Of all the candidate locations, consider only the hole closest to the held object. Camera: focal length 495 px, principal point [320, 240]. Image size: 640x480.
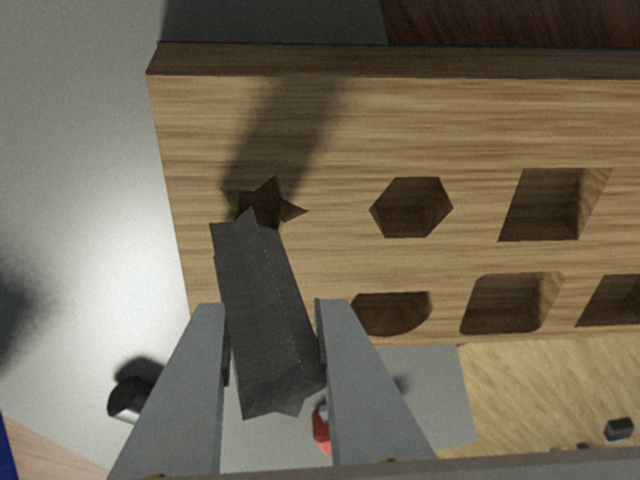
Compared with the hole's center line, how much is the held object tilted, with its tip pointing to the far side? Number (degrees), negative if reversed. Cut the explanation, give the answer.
+1
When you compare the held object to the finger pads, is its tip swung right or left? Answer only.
left
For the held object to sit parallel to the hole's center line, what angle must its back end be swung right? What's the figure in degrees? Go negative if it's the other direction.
-11
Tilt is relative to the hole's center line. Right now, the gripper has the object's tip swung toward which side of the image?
Left
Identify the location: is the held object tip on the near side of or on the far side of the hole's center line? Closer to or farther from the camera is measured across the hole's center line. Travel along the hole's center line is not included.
far side
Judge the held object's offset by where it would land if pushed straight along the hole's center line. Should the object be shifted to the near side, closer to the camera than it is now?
Yes
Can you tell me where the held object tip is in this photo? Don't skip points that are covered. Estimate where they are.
[241, 236]
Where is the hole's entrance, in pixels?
[262, 211]
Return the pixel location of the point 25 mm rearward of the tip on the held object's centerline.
[256, 292]
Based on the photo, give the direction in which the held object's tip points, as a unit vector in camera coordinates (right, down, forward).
[-0.28, -0.62, 0.74]
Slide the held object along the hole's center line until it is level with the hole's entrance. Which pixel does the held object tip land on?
[242, 228]
